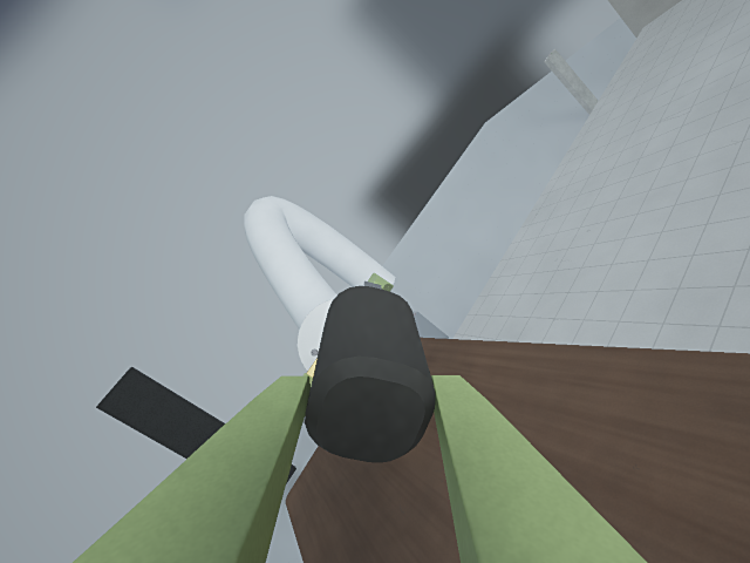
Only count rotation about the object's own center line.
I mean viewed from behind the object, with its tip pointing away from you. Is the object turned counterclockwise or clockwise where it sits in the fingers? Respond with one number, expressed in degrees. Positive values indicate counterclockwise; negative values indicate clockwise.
-17

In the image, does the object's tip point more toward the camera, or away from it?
away
